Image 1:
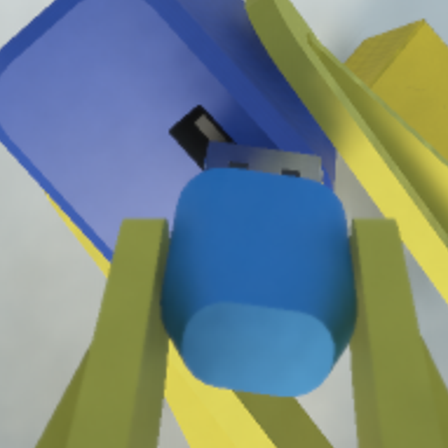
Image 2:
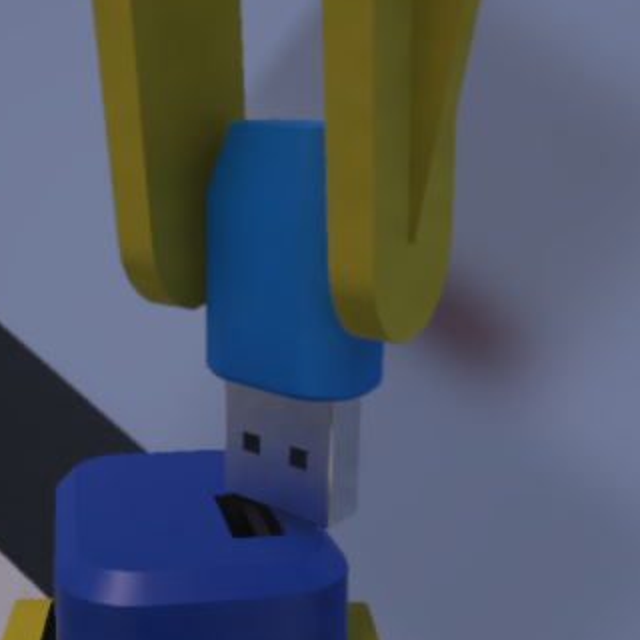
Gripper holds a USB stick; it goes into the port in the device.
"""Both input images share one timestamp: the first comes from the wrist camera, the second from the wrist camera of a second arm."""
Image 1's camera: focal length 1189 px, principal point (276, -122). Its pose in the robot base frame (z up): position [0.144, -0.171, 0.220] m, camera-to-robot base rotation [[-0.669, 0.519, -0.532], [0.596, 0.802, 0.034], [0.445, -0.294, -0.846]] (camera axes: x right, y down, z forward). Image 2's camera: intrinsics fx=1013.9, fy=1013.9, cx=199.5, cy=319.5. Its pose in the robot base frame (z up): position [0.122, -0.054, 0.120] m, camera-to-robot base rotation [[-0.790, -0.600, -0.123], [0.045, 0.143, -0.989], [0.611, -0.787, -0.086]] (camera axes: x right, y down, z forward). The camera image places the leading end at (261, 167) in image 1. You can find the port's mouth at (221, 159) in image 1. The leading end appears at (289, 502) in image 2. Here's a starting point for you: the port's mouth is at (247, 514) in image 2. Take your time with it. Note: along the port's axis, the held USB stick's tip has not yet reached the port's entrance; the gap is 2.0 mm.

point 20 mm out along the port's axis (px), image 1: (196, 231)
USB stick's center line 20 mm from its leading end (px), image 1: (259, 260)
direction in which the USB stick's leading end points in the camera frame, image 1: [0.00, -0.18, 0.98]
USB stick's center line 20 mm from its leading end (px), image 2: (293, 288)
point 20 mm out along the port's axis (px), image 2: (246, 303)
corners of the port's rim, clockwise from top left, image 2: (212, 495), (260, 492), (286, 535), (233, 538)
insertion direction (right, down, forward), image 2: [0.01, 0.99, 0.14]
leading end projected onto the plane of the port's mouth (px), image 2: (289, 522)
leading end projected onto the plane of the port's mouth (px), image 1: (263, 161)
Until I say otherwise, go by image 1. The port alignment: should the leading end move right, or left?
left
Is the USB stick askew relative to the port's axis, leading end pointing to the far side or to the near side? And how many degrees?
4° to the near side
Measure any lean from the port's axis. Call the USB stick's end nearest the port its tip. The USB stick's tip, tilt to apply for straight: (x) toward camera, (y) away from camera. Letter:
y
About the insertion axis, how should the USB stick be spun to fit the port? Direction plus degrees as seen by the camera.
CW 39°
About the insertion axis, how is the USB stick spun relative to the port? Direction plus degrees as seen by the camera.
CCW 39°
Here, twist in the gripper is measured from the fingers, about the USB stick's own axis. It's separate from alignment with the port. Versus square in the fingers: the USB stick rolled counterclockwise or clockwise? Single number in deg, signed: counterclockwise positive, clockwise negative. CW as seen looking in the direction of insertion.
-8
